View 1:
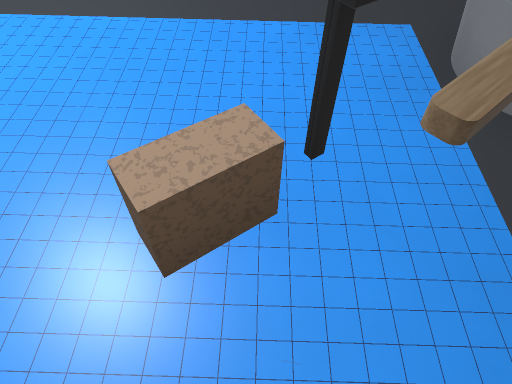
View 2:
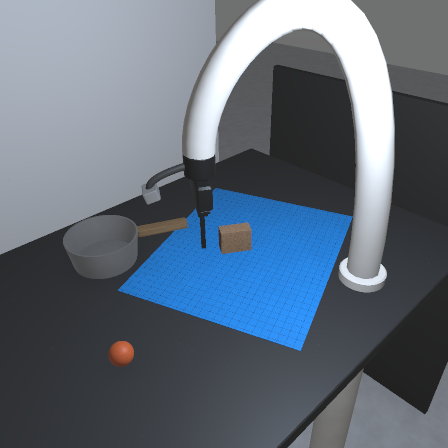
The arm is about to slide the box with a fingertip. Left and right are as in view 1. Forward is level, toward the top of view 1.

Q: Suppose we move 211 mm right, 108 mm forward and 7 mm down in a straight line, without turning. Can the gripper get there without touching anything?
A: No.
